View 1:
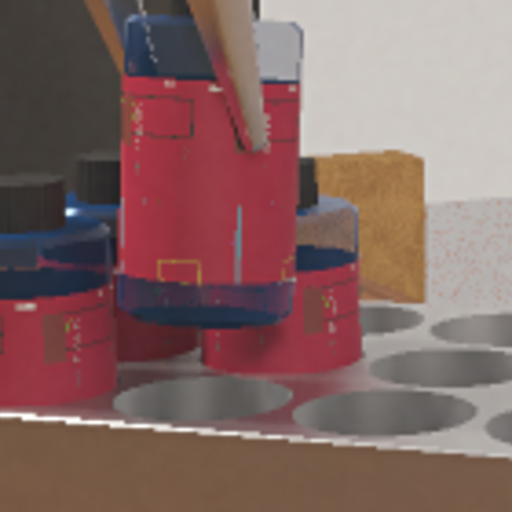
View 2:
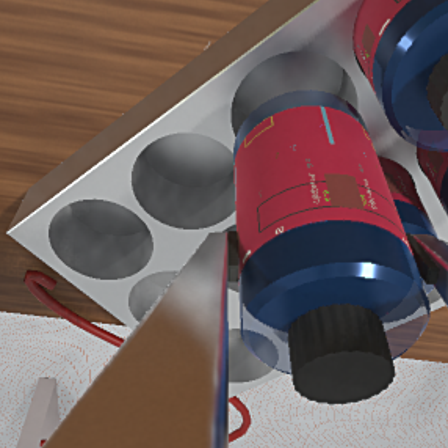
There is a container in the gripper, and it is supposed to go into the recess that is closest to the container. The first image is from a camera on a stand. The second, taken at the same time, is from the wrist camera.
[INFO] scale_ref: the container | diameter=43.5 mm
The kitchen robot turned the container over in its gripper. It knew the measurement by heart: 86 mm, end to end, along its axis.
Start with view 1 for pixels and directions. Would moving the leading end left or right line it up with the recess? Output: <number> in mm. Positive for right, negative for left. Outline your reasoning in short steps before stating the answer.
Leading end at [205, 316], recess at [203, 398]
Gap along the axis ≈ 20.9 mm
Pushed straight in, it lands at [208, 397]
Its miss has a component of 5.3 px right
Scale that way ≈ 4.0 px/mm
Offset = 5.3 / 4.0 = 1.3 mm
Final answer: -1.3

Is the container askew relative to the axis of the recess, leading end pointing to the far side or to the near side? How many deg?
Near side, 3°
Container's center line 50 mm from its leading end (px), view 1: [211, 115]
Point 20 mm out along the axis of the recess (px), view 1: [200, 320]
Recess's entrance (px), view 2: [293, 114]
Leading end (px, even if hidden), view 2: [299, 147]
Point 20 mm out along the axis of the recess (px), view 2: [299, 142]
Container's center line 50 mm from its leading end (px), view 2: [320, 258]
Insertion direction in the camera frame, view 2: [0.02, -0.65, 0.76]
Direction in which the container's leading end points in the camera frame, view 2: [0.00, -0.71, 0.70]
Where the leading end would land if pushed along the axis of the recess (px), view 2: [293, 118]
